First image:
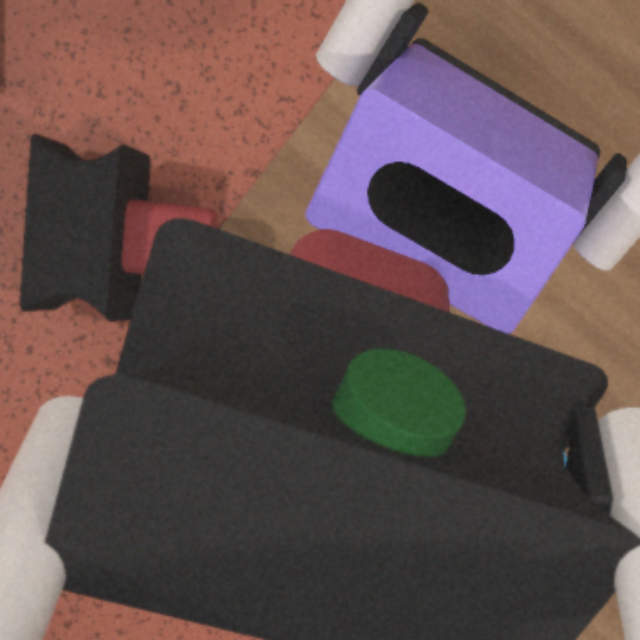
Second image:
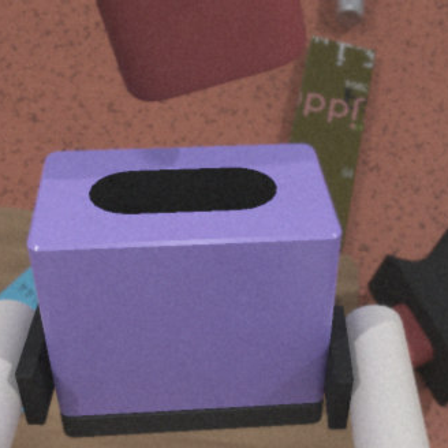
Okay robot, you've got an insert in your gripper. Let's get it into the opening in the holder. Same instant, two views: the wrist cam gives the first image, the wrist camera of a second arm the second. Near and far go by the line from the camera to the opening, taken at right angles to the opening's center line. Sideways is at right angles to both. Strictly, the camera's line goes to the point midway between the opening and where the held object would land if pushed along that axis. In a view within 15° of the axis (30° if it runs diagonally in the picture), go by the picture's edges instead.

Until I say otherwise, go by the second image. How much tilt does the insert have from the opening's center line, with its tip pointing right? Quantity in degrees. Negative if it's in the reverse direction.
13
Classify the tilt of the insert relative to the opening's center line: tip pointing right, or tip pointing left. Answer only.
Right
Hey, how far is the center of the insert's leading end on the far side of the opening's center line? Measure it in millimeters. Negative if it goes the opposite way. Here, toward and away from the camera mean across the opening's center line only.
6.6
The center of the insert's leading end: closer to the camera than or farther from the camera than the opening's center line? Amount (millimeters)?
Farther, 6.6 mm
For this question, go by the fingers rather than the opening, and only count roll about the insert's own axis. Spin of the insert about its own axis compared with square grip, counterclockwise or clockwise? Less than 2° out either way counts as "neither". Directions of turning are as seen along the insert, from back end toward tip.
Clockwise
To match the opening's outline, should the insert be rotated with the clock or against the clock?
with
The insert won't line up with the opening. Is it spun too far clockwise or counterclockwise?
It's spun 4° too far counterclockwise.
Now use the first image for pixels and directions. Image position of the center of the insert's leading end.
[370, 274]
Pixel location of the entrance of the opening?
[441, 219]
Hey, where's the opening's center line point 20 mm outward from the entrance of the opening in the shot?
[408, 279]
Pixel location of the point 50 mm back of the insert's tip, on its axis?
[344, 548]
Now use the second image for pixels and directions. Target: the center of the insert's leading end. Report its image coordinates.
[217, 68]
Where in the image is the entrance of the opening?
[183, 189]
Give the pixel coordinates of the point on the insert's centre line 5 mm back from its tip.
[207, 28]
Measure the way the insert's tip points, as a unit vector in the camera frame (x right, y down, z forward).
[0.22, 0.74, 0.64]
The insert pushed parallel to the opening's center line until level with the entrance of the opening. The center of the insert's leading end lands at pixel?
[218, 163]
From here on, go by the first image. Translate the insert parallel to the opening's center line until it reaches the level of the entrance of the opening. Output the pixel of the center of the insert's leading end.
[393, 238]
